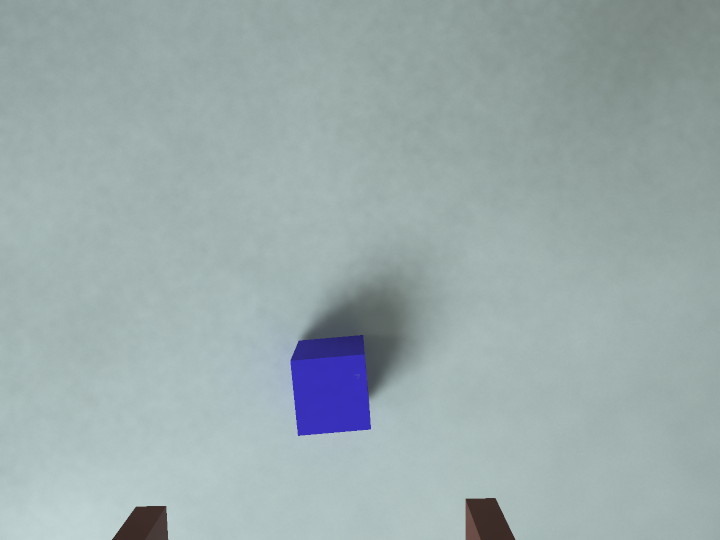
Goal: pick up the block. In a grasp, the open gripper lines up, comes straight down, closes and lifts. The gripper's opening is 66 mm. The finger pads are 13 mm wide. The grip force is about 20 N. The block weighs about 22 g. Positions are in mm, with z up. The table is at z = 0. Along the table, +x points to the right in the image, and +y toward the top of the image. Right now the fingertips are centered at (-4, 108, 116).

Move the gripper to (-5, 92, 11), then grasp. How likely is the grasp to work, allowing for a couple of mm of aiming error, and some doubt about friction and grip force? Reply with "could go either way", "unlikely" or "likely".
could go either way
